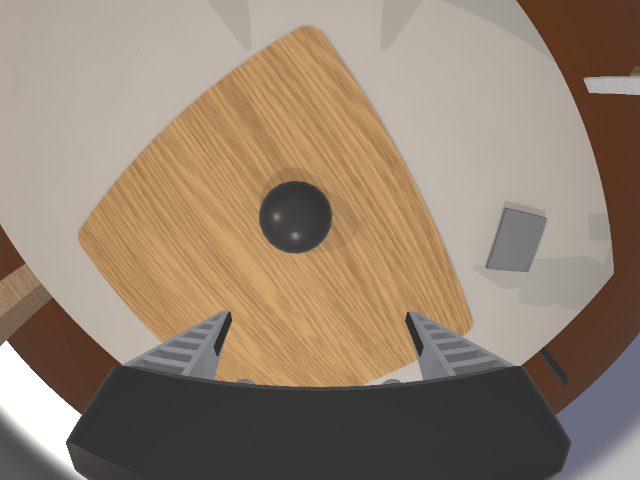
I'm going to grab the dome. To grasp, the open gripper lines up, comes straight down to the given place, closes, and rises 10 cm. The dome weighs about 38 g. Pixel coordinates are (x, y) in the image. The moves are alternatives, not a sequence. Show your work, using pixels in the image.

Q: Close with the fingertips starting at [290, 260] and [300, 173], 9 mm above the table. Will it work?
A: Way in: clear.
The fingers overlap it by 22 mm from their tips.
Width at the pads: 58 mm
Once gripped, the pads press on it about 20° from head-on.
Weight: about 38 g
Center of mass: [294, 221], 1 mm horizontally from the middle of where it's gripped
The pads can hold that.
Answer: Yes.

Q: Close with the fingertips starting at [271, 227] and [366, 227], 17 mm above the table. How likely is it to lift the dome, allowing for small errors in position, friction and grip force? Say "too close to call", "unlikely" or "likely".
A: Way in: a finger hits the dome at [269, 228].
Answer: unlikely

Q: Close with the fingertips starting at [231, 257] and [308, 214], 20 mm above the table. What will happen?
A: Way in: a finger hits the dome at [310, 219].
Answer: A finger hits the dome on the way in.

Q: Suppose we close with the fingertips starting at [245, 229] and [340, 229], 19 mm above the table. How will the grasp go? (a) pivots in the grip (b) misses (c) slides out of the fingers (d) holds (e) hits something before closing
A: Way in: clear.
The fingers overlap it by 12 mm from their tips.
They meet a corner or a slope.
That's too steep for friction to hold.
Answer: c

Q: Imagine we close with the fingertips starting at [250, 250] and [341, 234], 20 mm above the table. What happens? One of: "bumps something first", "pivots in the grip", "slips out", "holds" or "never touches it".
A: Way in: clear.
The fingers overlap it by 9 mm from their tips.
They meet a corner or a slope.
That's too steep for friction to hold.
Answer: slips out

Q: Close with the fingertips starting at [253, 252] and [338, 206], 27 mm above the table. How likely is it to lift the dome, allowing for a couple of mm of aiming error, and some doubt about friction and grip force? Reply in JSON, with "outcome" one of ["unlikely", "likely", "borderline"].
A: Way in: clear.
The fingers overlap it by 4 mm from their tips.
They meet a corner or a slope.
That's too steep for friction to hold.
Answer: {"outcome": "unlikely"}
